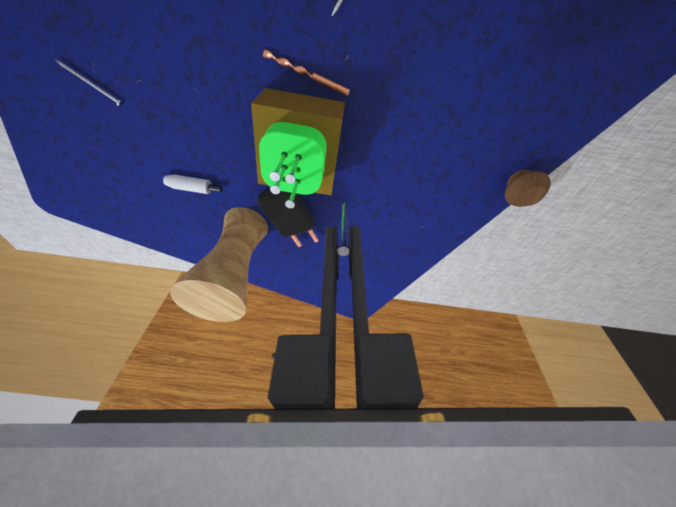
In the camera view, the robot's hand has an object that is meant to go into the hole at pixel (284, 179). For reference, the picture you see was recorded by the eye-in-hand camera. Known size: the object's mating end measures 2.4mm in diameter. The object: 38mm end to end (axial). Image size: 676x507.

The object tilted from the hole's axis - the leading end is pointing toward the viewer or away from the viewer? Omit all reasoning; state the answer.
away

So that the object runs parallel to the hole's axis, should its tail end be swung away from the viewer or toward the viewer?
away

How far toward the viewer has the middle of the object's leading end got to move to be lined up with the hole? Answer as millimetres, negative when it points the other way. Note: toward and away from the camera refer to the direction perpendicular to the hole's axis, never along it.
-19

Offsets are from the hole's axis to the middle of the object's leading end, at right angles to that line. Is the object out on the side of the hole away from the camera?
No

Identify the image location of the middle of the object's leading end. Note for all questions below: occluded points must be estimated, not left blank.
(345, 202)

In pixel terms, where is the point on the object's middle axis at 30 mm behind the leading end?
(343, 238)

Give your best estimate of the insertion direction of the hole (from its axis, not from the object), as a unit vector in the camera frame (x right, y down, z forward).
[0.07, -0.72, 0.70]

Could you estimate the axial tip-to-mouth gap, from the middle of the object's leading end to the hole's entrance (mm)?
34 mm

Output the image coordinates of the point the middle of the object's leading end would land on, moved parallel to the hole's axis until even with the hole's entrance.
(347, 169)
